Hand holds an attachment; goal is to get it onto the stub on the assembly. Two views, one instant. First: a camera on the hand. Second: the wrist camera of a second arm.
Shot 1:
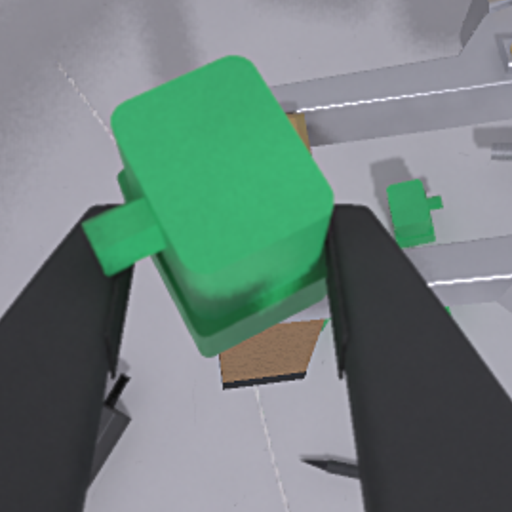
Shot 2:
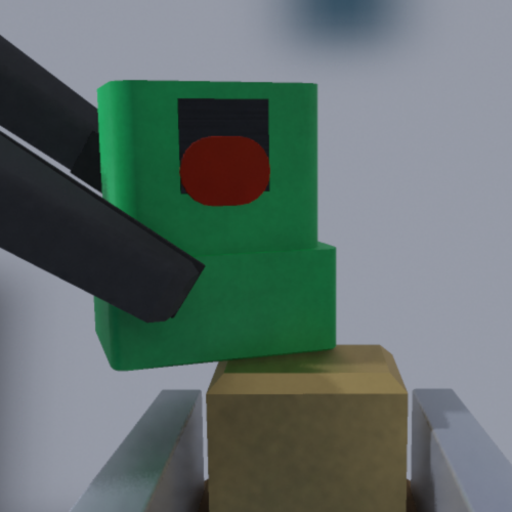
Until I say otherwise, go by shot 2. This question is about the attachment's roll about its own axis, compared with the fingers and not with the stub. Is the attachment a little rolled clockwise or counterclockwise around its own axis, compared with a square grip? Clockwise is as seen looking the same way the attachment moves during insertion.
counterclockwise
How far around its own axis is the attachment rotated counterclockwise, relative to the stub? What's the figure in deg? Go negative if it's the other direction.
+20
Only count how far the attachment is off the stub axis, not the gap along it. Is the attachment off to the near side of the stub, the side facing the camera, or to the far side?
far
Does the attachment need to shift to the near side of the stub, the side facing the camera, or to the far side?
near
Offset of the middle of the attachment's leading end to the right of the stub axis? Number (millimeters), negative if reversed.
-13.0
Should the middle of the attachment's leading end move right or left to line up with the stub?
right
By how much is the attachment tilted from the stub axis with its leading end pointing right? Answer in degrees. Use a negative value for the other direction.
0
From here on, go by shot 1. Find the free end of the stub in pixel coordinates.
[267, 172]
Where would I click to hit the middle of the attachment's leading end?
[225, 251]
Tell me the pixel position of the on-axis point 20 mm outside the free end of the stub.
[270, 116]
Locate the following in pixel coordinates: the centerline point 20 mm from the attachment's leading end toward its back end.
[222, 204]
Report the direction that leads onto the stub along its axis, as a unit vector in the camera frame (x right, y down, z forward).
[0.00, 0.38, 0.92]
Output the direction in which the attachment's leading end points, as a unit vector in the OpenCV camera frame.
[0.00, 0.38, 0.92]
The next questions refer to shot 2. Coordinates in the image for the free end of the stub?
[306, 358]
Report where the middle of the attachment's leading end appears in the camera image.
[210, 339]
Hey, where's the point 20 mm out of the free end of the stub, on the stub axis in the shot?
[305, 205]
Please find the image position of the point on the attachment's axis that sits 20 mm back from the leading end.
[207, 199]
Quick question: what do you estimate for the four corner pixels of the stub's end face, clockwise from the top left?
[233, 345], [379, 344], [390, 372], [223, 373]
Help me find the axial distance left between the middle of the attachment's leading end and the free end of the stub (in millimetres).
0.1
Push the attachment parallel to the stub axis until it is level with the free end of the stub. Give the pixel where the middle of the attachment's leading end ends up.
[210, 340]
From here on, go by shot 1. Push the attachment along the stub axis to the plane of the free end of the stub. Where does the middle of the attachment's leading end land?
[225, 251]
